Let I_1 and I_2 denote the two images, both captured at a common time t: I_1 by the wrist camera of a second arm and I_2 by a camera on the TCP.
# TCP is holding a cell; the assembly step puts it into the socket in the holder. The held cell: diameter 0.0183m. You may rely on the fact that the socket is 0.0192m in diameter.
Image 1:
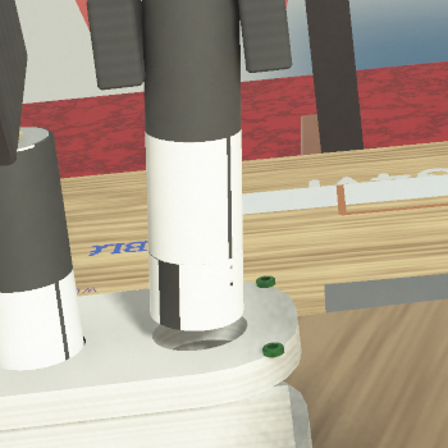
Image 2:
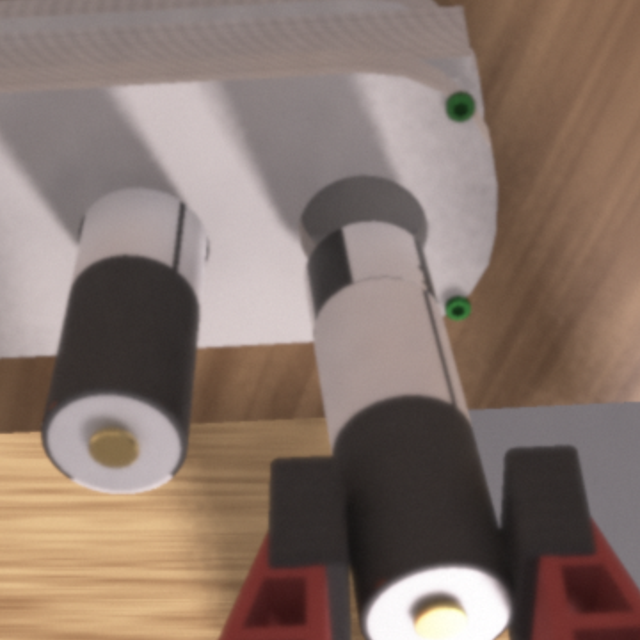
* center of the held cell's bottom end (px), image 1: [196, 312]
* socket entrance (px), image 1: [199, 329]
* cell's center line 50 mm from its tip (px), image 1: [191, 63]
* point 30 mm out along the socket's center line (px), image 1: [181, 185]
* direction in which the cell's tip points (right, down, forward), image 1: [0.01, 0.98, 0.19]
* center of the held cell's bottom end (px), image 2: [365, 273]
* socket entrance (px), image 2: [363, 232]
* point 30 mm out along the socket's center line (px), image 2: [369, 363]
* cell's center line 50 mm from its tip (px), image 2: [418, 520]
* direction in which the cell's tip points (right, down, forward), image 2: [-0.12, -0.74, 0.67]
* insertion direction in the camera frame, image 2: [-0.02, -0.73, 0.68]
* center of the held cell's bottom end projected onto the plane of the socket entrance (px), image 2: [364, 252]
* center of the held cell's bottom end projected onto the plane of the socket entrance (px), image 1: [200, 337]

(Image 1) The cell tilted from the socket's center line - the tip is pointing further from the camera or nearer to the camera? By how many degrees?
further, 1 degree

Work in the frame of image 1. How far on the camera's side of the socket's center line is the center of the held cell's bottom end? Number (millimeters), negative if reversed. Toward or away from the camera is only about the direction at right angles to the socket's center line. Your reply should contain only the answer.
3.5

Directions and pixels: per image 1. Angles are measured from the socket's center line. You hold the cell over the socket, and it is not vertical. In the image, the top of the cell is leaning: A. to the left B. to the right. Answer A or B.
B

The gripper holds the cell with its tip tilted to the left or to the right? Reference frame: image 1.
The tip is tilted to the left.

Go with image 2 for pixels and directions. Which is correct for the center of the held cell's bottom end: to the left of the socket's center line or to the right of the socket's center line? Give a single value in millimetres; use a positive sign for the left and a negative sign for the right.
-0.1
